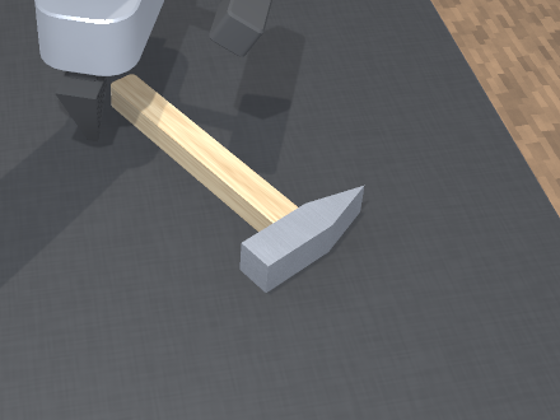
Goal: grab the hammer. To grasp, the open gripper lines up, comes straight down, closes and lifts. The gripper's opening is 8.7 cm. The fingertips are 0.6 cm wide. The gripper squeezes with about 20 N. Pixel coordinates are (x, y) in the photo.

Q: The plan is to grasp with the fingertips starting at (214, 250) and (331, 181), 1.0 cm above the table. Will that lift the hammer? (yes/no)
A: yes
